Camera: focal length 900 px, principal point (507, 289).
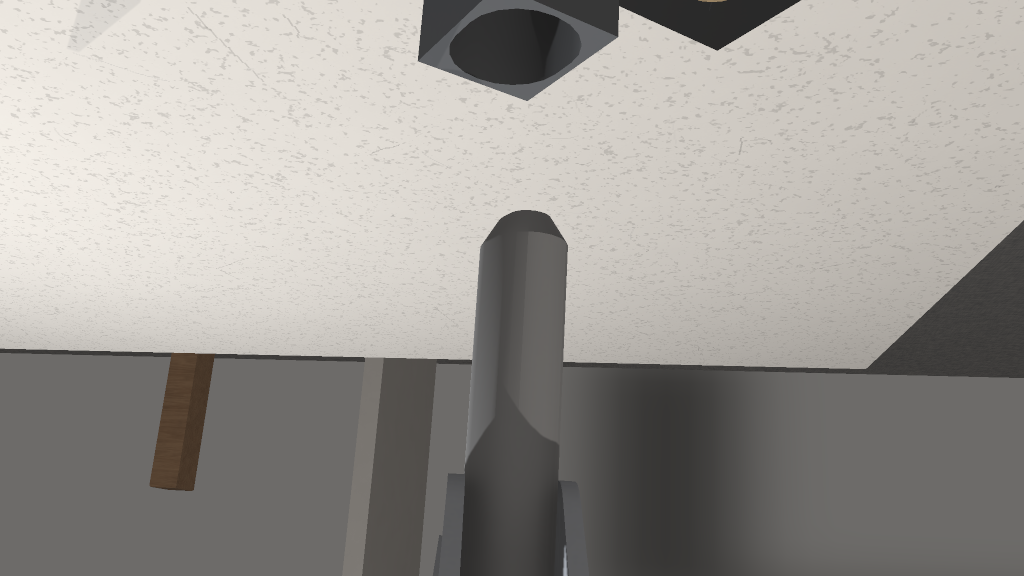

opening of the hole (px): (514, 49)
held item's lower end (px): (524, 220)
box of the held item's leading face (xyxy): [499, 209, 550, 230]
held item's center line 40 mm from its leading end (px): (507, 519)
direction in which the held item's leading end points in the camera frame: [0.06, -0.96, 0.29]
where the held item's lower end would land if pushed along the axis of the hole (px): (534, 52)
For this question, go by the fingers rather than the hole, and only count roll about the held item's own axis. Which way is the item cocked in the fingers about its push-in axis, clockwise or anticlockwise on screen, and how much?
clockwise, 28°
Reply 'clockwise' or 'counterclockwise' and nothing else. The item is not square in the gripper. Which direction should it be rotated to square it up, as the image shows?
counterclockwise
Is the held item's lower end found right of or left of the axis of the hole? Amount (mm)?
right, 2.9 mm
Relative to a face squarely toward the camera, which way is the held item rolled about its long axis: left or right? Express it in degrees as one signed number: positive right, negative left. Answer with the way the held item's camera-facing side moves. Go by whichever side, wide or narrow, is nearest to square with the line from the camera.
32
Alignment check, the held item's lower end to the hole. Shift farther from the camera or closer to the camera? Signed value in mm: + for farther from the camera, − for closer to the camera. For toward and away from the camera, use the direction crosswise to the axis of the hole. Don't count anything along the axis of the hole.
-0.5
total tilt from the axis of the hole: 0°
